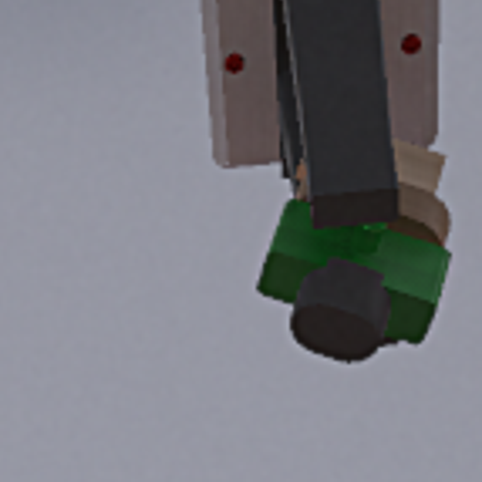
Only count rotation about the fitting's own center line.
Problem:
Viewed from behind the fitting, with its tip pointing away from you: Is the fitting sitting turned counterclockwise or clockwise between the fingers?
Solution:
Counterclockwise
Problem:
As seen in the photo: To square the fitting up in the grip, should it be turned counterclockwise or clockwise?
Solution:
Counterclockwise
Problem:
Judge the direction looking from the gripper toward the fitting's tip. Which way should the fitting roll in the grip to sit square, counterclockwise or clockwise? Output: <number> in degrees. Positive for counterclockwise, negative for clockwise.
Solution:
-17
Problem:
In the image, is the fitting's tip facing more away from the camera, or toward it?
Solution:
Toward
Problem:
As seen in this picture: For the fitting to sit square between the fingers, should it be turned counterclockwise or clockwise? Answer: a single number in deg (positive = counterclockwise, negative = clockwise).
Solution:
17
